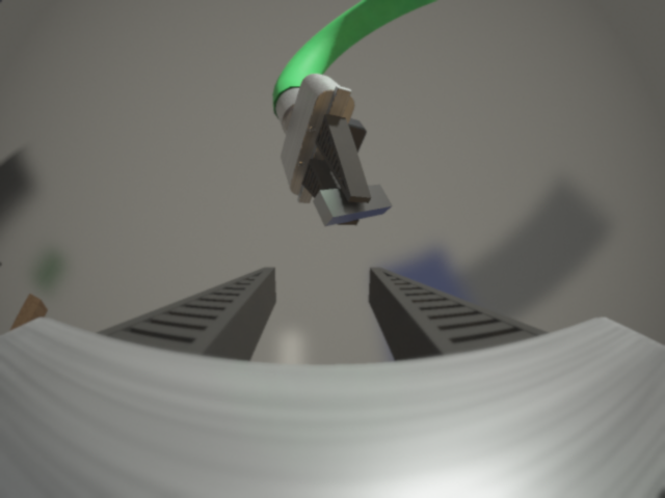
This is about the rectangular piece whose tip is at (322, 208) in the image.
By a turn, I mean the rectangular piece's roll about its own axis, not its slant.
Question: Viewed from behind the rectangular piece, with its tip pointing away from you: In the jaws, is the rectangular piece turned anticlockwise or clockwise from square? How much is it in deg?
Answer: anticlockwise, 16 degrees

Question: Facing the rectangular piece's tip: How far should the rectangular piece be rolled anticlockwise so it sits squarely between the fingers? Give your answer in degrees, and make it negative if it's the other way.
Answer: 16

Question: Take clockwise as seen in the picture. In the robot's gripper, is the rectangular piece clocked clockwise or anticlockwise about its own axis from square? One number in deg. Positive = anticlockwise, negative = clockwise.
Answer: -16

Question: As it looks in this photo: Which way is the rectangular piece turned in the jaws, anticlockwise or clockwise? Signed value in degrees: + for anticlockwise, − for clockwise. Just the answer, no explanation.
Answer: -16
